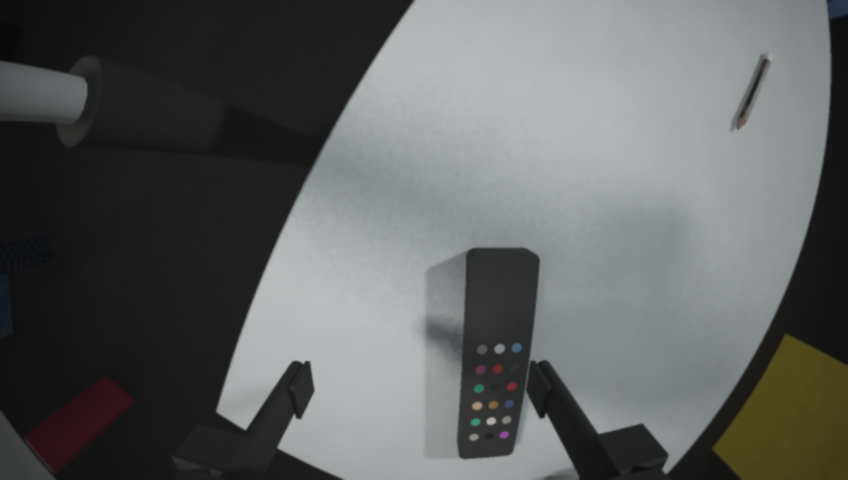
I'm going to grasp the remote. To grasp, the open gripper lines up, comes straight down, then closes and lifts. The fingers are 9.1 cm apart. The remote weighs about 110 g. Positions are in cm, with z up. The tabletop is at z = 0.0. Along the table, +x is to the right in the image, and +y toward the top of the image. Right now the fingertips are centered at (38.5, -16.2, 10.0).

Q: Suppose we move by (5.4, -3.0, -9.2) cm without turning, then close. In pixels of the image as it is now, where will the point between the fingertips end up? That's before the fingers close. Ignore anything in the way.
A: (497, 342)

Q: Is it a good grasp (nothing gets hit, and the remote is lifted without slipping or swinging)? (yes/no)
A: yes

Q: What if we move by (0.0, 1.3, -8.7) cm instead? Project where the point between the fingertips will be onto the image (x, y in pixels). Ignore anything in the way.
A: (419, 287)

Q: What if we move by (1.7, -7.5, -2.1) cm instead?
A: (451, 464)

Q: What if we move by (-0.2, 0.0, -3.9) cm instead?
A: (417, 339)
